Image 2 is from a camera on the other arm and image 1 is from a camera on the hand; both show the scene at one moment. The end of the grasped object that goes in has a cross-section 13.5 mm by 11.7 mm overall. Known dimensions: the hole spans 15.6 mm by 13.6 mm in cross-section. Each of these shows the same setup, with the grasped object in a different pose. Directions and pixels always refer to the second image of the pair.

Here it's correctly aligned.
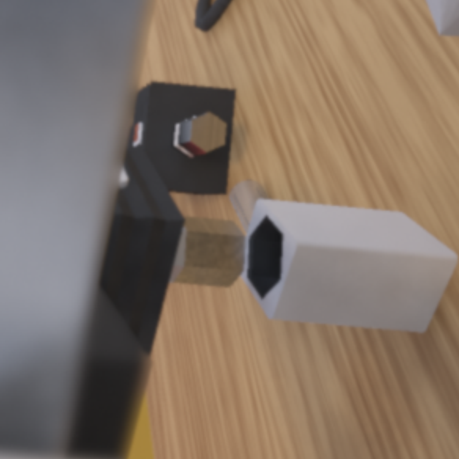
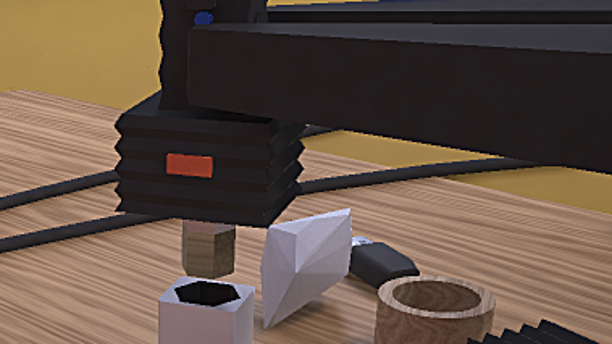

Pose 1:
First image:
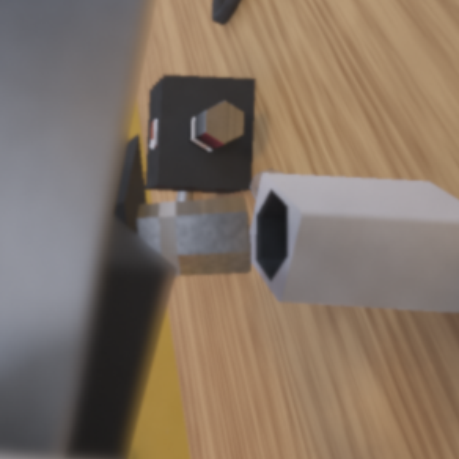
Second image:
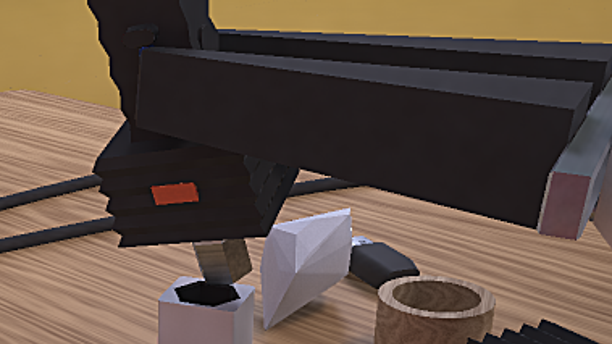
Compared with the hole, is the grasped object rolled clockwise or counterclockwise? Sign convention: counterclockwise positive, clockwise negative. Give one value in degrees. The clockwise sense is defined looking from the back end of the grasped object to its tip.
0

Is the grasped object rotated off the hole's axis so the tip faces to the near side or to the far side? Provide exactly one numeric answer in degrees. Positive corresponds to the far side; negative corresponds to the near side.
+9
